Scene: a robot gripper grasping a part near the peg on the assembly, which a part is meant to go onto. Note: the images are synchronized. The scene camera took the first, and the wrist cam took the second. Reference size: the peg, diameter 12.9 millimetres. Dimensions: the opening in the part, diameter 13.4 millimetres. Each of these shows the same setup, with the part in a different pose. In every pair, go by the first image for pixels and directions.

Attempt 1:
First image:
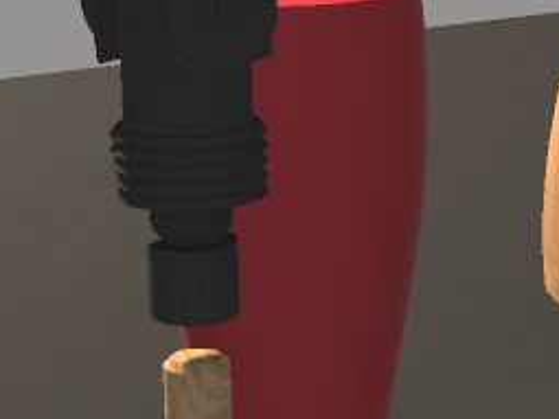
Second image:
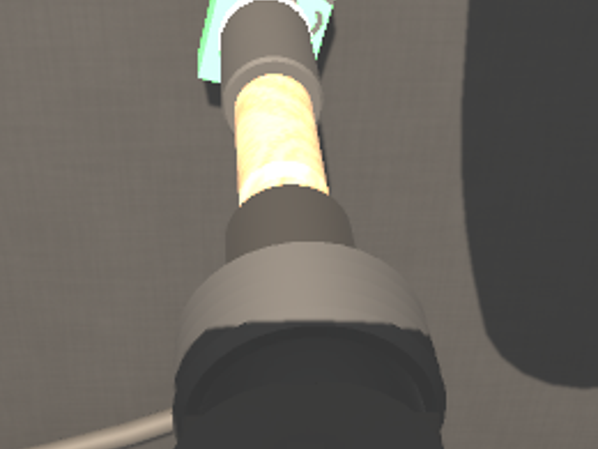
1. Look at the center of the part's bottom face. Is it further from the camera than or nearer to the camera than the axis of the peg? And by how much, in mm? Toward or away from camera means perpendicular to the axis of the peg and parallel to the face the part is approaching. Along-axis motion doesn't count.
0.0 mm
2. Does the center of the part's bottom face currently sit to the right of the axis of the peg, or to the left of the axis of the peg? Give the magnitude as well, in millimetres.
0.0 mm
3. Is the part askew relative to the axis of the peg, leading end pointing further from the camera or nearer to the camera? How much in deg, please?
0°

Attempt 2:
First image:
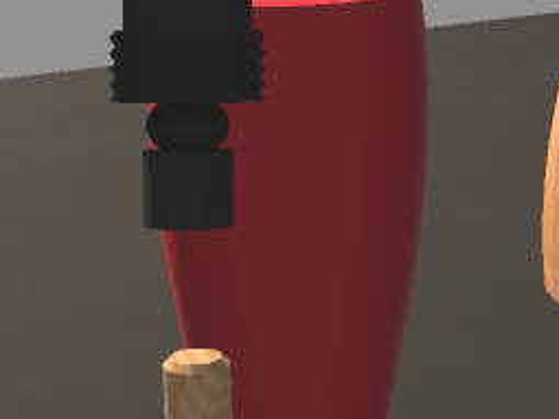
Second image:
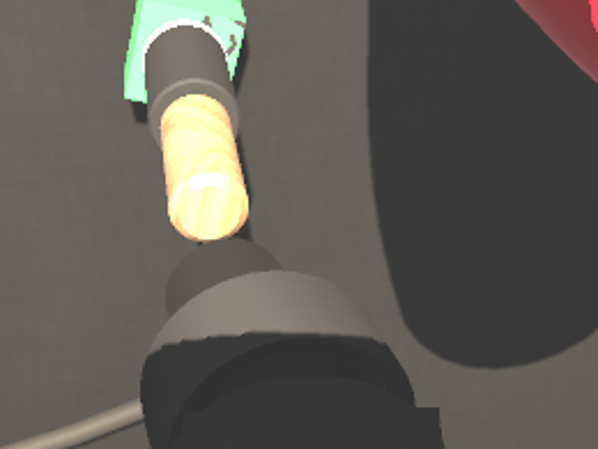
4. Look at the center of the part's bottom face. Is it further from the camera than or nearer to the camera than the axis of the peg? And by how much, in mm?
1.7 mm further
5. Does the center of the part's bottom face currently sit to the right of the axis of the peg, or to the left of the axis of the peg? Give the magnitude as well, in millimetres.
0.6 mm left
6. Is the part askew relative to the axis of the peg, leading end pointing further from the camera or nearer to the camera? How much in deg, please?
9° nearer
